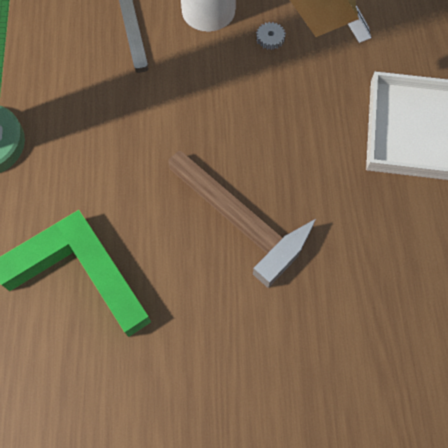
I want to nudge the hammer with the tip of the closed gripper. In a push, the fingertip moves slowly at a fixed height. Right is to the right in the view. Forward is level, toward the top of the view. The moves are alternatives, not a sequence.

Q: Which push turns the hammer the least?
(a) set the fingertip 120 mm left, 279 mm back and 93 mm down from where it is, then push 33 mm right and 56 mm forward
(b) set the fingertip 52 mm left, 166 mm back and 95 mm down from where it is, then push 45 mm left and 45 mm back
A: (b)

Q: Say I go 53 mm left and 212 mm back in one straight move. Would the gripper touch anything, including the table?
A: No.

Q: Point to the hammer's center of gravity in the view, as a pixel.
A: (276, 249)

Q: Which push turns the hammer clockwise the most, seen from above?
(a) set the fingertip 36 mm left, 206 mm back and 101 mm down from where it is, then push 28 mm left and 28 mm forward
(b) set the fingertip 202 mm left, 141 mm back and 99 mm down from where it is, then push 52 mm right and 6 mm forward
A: (b)

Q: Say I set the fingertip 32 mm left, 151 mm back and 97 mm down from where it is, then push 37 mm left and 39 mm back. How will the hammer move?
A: It slides, and turns clockwise by about 15° (seen from above).

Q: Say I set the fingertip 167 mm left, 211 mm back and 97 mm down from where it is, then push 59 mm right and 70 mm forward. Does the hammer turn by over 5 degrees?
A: Yes.

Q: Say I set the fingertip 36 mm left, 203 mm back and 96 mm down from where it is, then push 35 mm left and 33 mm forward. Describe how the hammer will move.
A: It slides, and turns counterclockwise by about 35° (seen from above).

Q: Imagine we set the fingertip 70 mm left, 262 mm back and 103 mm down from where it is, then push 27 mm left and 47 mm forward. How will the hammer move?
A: It slides, and turns clockwise by about 35° (seen from above).

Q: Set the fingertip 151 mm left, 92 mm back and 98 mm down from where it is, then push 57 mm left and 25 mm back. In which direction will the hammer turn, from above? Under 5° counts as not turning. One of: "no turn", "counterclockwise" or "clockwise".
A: counterclockwise
